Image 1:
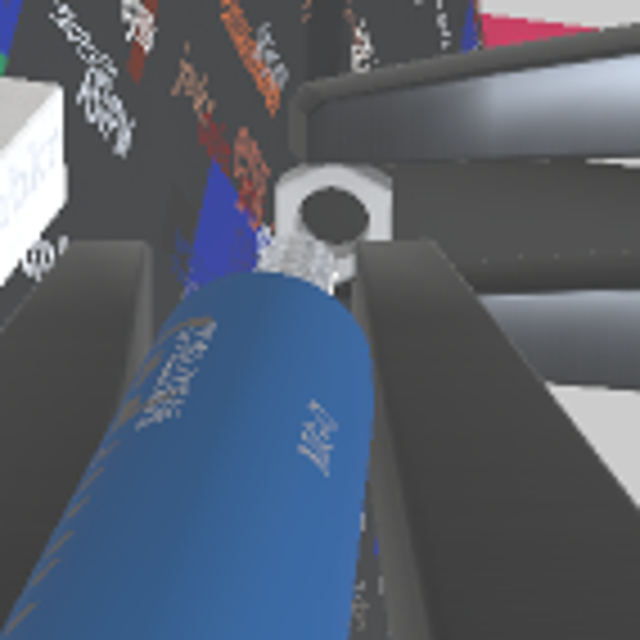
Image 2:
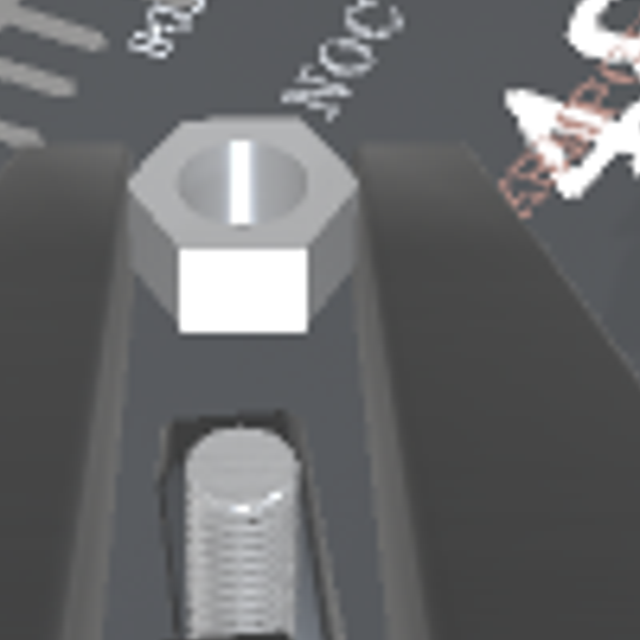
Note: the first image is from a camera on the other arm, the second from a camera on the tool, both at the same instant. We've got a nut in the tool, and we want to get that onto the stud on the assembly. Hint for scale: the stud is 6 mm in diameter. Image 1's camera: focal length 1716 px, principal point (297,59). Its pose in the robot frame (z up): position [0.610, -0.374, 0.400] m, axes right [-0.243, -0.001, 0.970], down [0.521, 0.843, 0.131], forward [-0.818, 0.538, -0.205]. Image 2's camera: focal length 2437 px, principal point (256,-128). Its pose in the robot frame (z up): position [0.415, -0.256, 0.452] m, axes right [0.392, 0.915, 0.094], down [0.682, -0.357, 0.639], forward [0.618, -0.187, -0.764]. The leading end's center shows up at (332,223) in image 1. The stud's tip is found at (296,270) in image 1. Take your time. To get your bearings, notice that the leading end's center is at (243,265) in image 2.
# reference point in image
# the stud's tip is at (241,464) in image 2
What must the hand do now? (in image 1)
Move the nut 2 mm left. Then guide it straight on.
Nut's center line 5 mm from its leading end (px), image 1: (336,209)
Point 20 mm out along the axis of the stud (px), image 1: (316,206)
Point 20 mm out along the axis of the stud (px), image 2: (239,161)
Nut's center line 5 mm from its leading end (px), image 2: (242,184)
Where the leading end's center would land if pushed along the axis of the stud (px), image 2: (244,489)
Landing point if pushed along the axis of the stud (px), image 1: (319,273)
